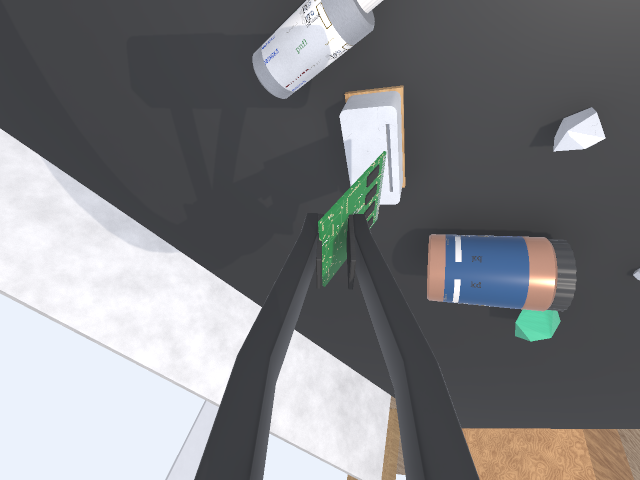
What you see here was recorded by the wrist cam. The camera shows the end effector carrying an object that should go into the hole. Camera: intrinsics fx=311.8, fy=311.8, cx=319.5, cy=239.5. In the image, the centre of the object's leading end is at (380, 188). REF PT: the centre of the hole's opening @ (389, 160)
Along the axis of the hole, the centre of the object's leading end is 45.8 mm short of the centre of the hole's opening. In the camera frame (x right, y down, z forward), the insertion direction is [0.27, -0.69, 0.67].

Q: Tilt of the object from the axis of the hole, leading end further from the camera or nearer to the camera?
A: Nearer

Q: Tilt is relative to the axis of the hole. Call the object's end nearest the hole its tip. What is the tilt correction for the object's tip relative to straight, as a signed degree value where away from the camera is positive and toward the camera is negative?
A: +6°

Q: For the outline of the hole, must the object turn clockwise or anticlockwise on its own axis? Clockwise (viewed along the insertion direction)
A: Anticlockwise

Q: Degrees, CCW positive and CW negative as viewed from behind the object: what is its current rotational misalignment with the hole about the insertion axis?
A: -11°

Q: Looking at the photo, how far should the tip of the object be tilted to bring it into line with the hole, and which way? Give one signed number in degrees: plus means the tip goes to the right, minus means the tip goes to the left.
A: -19°

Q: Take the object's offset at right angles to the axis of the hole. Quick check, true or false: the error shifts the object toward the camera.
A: True
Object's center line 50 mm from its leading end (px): (339, 237)
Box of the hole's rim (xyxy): [385, 123, 393, 191]
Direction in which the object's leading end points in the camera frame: [0.57, -0.65, 0.51]
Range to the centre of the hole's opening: 25.1 cm
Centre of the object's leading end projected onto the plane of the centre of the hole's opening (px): (389, 153)
